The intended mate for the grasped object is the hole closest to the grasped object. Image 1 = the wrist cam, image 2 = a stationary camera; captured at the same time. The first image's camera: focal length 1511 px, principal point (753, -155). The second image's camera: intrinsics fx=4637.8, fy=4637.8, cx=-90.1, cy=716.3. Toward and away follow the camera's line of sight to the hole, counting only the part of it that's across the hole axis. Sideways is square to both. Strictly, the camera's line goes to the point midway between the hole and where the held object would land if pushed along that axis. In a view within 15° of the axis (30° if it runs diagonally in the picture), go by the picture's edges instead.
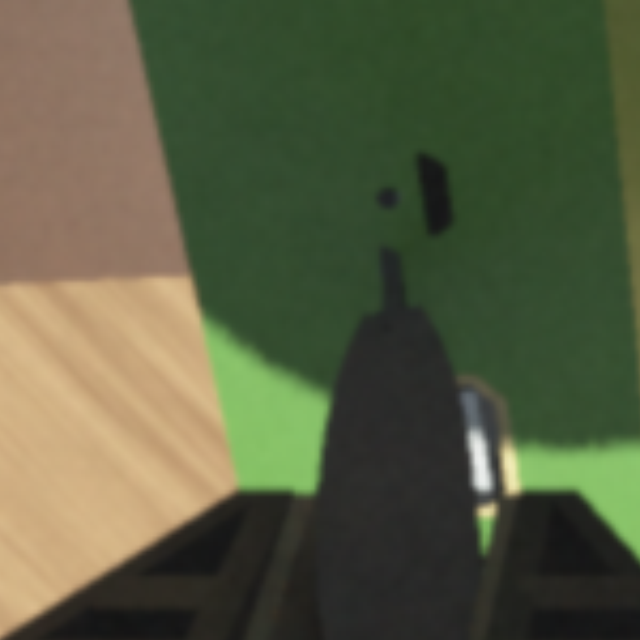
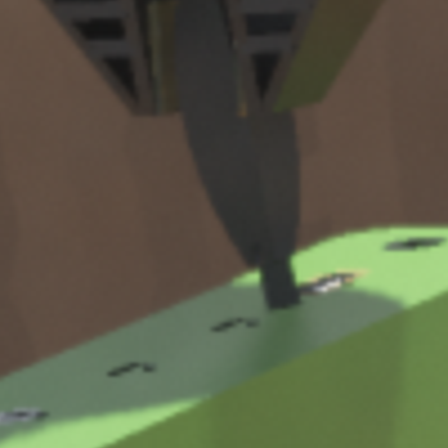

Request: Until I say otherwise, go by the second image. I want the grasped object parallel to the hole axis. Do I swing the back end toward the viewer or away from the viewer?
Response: toward

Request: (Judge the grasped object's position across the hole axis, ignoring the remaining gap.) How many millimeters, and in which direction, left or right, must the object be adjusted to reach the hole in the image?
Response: 7.9 mm, left

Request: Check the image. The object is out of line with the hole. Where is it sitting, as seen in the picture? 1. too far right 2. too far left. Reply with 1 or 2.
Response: 1

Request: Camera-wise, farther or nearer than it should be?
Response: Farther

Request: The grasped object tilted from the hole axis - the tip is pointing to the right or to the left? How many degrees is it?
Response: 7° right

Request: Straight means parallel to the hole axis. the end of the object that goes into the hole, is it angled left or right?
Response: right
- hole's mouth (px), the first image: (435, 194)
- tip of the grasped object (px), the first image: (393, 275)
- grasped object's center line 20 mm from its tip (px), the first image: (400, 460)
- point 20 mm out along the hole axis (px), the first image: (382, 350)
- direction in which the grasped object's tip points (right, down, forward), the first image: [-0.23, -0.46, 0.86]
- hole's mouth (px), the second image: (227, 324)
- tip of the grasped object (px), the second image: (282, 308)
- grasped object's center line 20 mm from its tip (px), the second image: (250, 171)
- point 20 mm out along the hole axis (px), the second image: (212, 184)
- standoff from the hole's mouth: 0.0006 m
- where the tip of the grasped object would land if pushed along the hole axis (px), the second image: (282, 312)
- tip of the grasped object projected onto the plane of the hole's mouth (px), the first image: (395, 271)

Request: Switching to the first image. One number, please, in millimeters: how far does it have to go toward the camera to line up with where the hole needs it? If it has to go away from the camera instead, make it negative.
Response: +8.9 mm

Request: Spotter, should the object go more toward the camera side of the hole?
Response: Yes
